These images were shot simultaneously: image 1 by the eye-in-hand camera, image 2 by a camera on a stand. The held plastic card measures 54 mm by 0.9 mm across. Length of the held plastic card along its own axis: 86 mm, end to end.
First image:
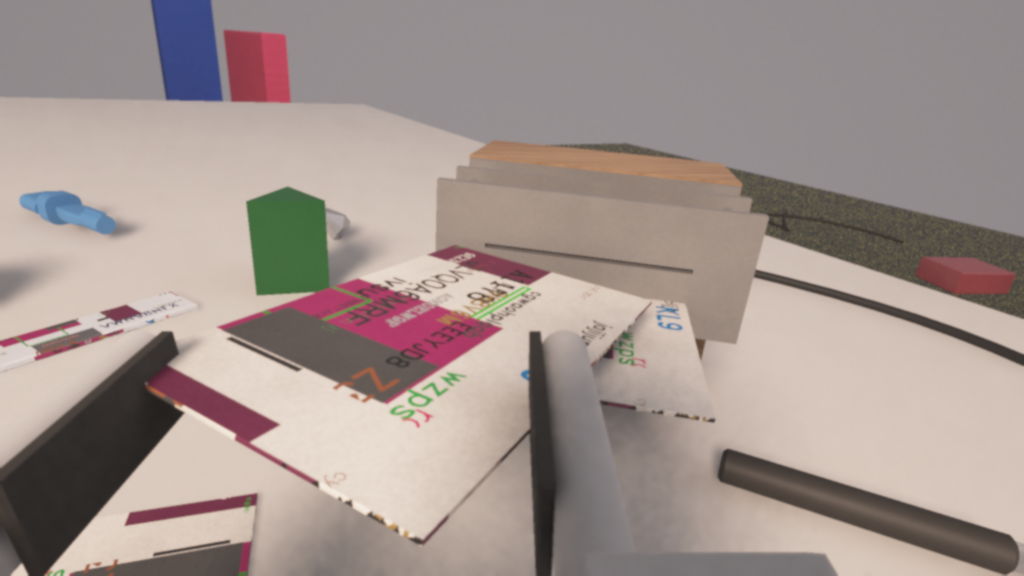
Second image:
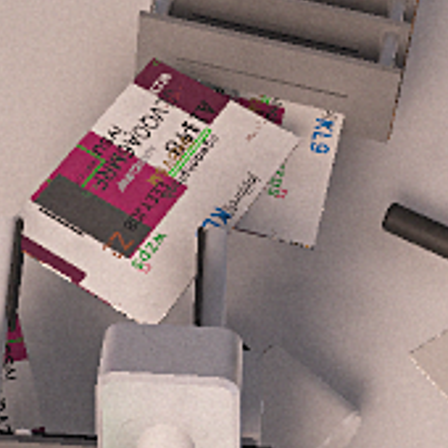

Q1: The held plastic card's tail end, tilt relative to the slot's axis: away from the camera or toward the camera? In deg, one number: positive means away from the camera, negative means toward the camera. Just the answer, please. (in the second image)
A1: -1
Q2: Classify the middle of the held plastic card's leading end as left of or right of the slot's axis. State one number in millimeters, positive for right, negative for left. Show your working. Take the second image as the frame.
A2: Tip at [226, 98], slot at [262, 77]
Gap along the axis ≈ 10.1 mm
Pushed straight in, it lands at [233, 73]
Its miss has a component of 29.1 px left
Scale that way ≈ 3.19 px/mm
Offset = 29.1 / 3.19 = 9.1 mm
So: -9.1
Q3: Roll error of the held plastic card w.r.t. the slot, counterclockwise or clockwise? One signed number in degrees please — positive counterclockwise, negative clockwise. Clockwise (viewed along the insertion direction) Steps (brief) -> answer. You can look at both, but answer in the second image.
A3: Across its tip, its midline runs from [157, 60] to [297, 137]
Matched to the slot, that would run from [157, 61] to [297, 135]
So it's rolled about 2° clockwise
So: -2
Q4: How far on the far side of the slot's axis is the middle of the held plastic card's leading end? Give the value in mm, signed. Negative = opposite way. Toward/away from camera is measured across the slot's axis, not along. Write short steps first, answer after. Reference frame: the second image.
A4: The second image: tip at [226, 98], slot at [262, 77]
The first image: tip at [545, 272], slot at [586, 258]
Let g be the gap along the axis, d the offset away from the second image's camera, and s the offset to the right in the second image
s ≈ -9.1 mm
In the second image it looks 9.2 mm out along the axis: 0.78 g + 0.63 d + 0.01 s = 9.2
In the first image it looks 5.0 mm out along the axis: 0.32 g + 0.95 d + 0.04 s = 5.0
Solving: g = 10.1 mm, d = 2.2 mm
So: 2.2
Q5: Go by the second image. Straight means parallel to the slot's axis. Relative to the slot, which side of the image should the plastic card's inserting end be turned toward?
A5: Left
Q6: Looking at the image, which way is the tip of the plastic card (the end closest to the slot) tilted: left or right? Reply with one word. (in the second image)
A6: right
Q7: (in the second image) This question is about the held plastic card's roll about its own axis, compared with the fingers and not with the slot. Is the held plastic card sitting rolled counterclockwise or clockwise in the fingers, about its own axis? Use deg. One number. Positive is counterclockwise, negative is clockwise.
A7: -8
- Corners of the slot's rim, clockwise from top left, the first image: [489, 243], [688, 269], [688, 273], [488, 247]
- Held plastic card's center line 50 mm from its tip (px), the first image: [423, 339]
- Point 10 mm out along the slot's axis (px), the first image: [583, 271]
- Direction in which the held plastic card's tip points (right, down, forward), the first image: [0.48, -0.26, 0.84]
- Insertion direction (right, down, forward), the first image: [0.18, -0.37, 0.91]
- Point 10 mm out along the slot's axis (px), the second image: [255, 101]
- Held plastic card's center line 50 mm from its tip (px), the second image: [140, 201]
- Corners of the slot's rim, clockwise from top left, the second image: [181, 57], [344, 95], [343, 97], [181, 60]
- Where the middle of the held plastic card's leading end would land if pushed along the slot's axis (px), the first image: [550, 259]
